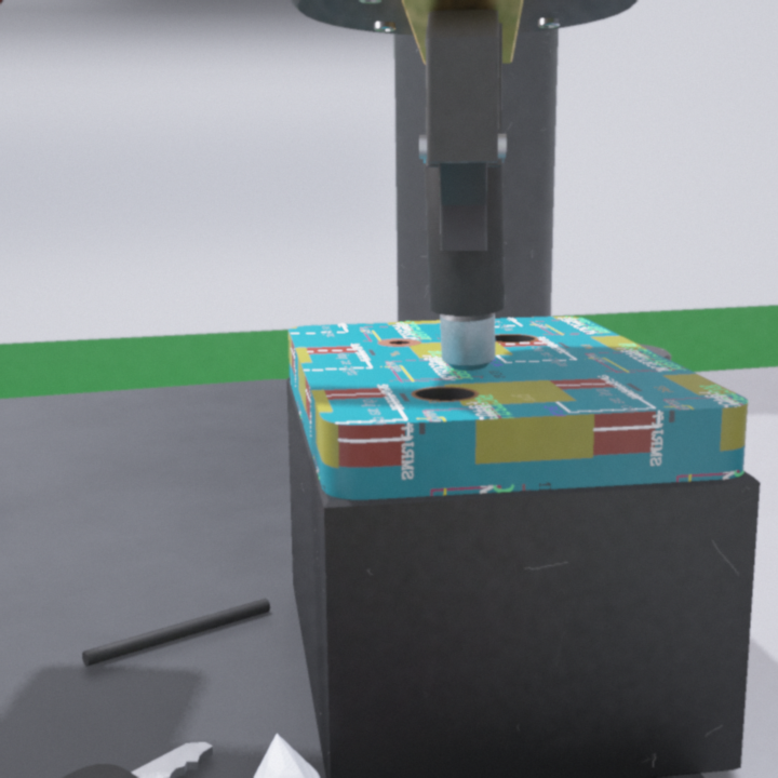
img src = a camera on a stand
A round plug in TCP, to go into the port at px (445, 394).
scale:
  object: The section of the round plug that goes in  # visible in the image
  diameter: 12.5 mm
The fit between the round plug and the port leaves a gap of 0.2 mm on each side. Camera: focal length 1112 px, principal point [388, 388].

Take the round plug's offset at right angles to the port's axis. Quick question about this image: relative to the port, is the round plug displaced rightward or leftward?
It's displaced rightward.

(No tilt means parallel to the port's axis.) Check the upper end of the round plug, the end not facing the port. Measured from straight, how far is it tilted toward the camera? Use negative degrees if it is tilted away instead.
6°

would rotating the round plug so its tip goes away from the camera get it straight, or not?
no

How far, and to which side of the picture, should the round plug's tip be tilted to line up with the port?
2° to the left

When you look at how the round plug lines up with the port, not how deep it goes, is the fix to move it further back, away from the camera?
No
